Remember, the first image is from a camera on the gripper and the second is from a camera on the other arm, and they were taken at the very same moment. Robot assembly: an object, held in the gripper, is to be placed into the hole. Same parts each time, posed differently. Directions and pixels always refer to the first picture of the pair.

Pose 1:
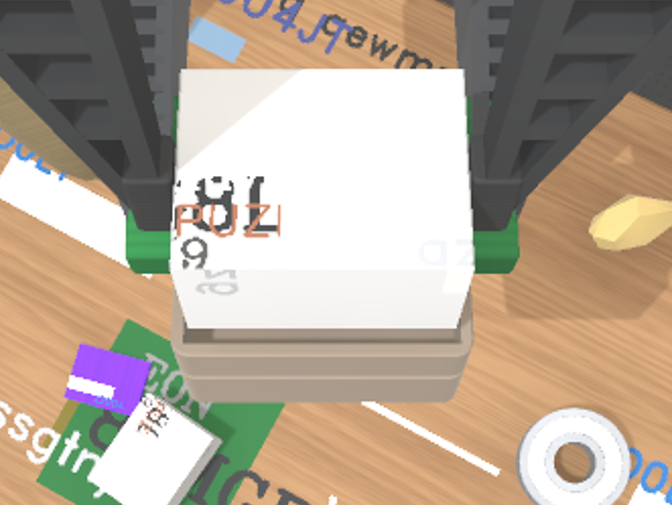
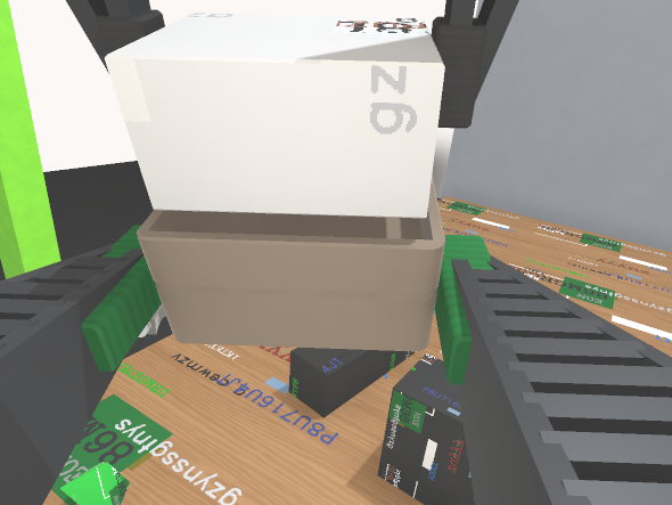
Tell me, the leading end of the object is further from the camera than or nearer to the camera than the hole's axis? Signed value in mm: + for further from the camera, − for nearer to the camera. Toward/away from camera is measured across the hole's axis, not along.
0

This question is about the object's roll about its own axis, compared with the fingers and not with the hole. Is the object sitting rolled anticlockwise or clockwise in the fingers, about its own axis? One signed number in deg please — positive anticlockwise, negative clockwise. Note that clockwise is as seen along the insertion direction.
0.0

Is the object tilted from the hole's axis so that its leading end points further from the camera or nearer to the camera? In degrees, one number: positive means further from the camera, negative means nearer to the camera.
0.0

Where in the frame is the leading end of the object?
[322, 236]

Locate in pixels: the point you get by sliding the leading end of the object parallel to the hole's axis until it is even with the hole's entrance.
[322, 244]

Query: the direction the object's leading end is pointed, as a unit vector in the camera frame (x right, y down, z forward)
[0.00, 0.34, 0.94]

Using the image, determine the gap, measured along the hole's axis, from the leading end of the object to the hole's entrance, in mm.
3 mm

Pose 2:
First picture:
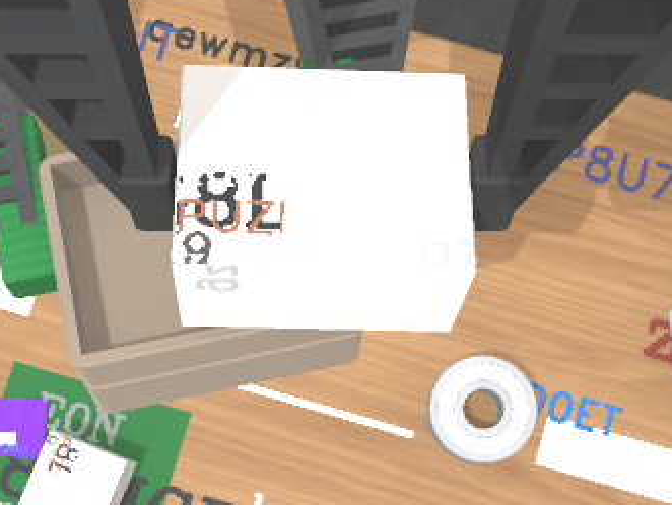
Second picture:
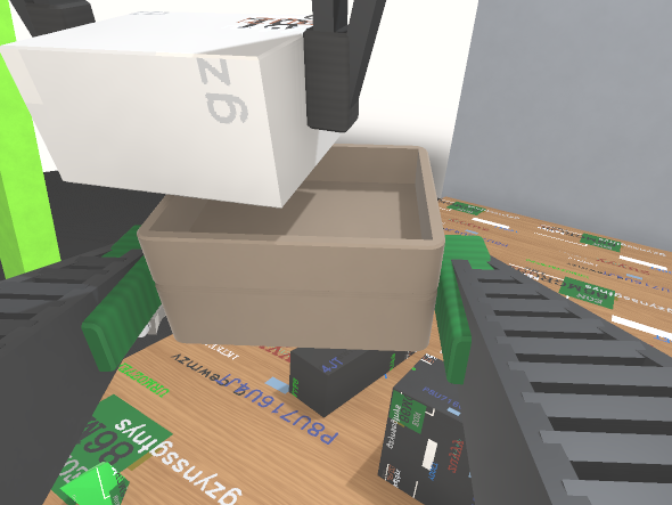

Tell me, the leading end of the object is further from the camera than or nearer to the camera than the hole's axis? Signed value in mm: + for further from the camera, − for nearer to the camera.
-4

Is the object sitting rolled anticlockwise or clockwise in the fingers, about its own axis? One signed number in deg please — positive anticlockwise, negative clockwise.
0.0

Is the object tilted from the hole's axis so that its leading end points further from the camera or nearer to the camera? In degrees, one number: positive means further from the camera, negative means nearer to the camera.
-0.3

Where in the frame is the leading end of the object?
[317, 237]

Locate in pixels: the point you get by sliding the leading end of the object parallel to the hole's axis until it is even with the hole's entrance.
[316, 243]

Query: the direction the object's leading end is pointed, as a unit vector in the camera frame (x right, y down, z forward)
[-0.06, 0.35, 0.94]

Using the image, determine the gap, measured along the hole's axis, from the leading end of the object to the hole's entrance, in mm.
2 mm

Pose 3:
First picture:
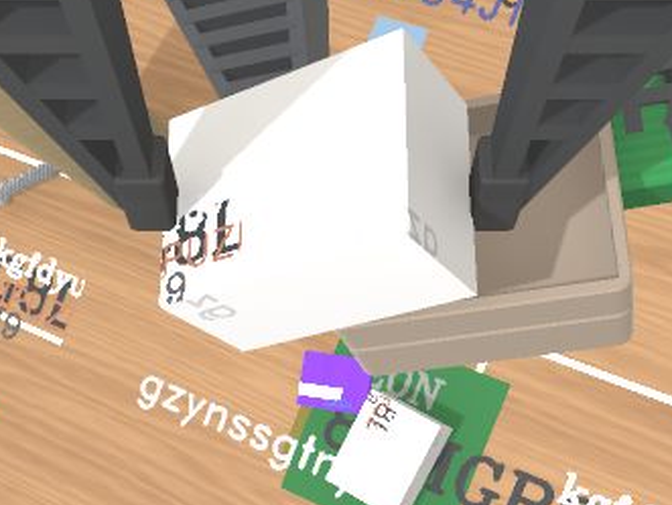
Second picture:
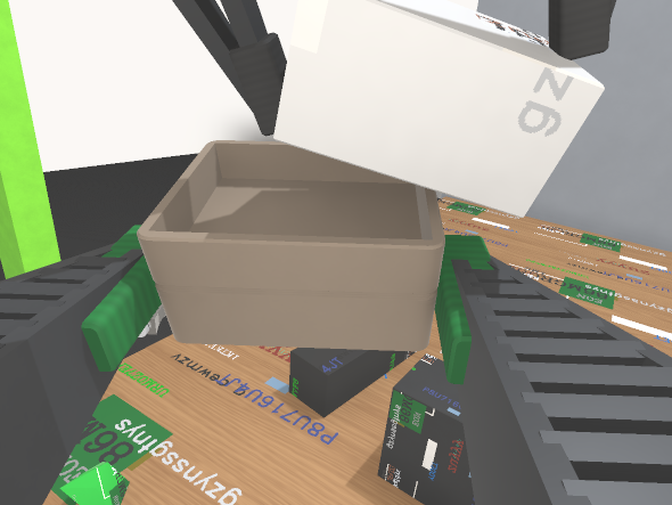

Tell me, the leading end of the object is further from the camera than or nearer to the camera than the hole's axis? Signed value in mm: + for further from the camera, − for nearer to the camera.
-1

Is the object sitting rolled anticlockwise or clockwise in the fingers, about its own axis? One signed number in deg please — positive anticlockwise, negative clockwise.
0.0

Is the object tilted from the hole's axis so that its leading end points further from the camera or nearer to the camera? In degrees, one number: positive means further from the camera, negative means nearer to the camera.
-5.2

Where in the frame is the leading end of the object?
[353, 232]

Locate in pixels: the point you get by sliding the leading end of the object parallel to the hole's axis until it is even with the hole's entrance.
[362, 249]

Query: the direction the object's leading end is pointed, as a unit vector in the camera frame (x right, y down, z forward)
[0.53, 0.29, 0.80]

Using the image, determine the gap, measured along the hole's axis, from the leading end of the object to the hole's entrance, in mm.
6 mm

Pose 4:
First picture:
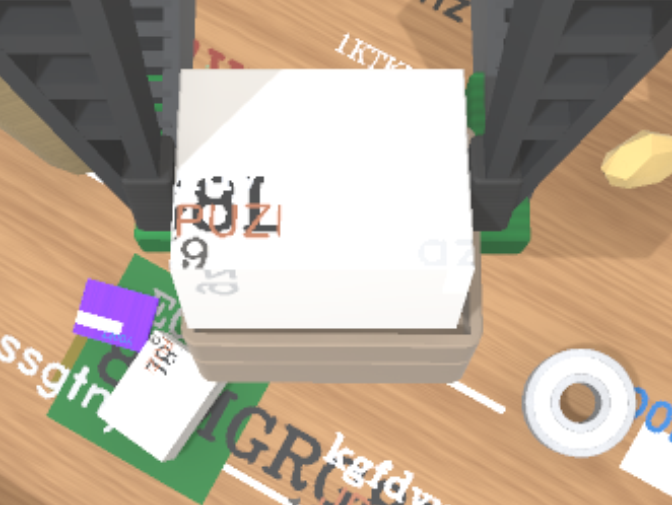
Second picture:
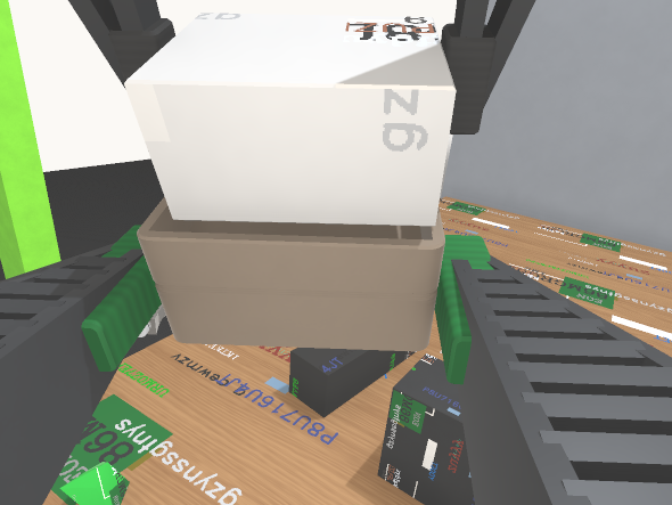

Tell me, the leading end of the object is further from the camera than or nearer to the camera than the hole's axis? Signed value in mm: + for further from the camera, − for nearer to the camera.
-2

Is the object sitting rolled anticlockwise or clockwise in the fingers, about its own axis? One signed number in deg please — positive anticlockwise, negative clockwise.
0.0

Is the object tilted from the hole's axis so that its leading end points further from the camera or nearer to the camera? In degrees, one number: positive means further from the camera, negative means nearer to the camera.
-5.3

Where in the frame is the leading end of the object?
[322, 236]

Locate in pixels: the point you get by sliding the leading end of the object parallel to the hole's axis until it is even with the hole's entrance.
[322, 240]

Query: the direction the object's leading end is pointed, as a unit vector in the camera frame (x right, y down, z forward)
[0.00, 0.34, 0.94]

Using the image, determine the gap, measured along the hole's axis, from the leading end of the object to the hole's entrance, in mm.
2 mm
